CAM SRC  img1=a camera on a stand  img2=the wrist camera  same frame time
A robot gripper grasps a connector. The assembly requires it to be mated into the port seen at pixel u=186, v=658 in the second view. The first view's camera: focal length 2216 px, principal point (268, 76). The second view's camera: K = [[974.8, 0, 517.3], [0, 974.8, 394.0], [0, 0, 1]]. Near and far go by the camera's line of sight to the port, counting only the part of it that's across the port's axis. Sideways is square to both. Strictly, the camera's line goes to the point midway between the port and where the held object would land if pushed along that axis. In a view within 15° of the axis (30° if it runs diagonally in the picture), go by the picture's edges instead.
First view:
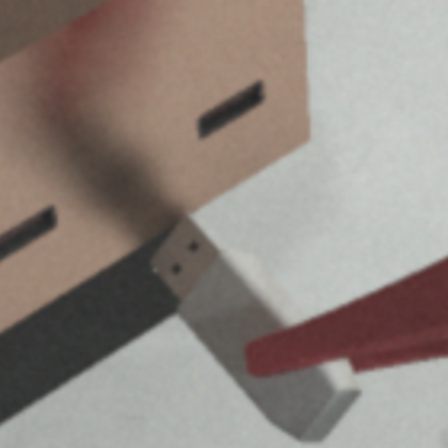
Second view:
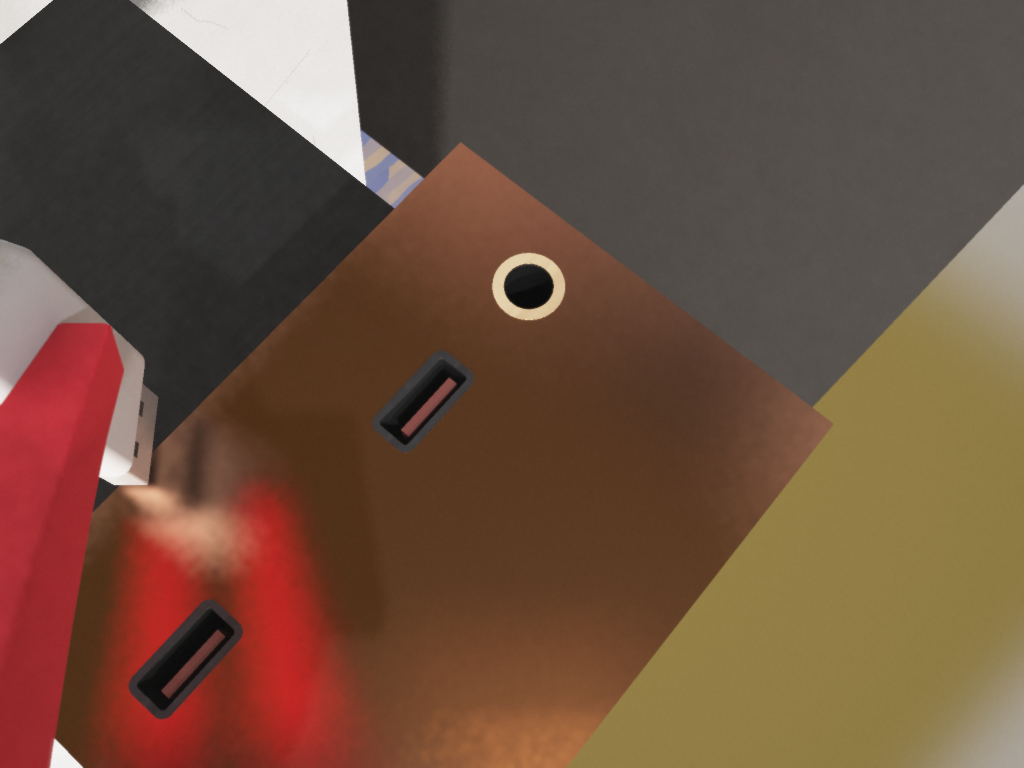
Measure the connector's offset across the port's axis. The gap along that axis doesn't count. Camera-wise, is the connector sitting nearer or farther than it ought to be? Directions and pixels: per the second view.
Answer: farther

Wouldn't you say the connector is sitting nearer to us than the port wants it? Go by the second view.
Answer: No

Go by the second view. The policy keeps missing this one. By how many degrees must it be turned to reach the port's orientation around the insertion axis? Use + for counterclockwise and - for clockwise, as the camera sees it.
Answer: -40°

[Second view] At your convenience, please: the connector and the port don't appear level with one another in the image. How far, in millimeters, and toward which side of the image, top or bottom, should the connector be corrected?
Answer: Toward the bottom, 21.6 mm

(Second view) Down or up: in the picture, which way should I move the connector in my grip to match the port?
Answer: down
